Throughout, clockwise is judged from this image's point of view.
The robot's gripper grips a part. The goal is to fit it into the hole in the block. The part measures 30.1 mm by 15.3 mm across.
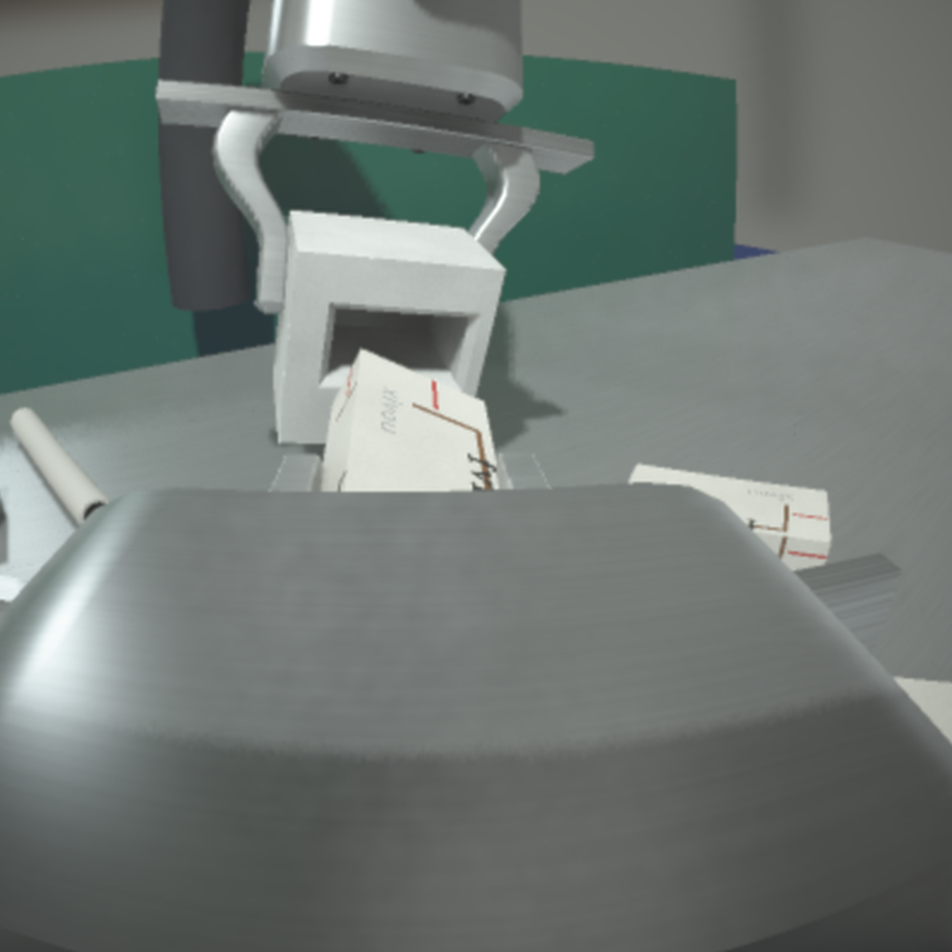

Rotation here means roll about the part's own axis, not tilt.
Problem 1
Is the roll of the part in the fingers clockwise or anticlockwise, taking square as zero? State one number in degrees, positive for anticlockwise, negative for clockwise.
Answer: -27
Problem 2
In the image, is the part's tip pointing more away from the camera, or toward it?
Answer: Away
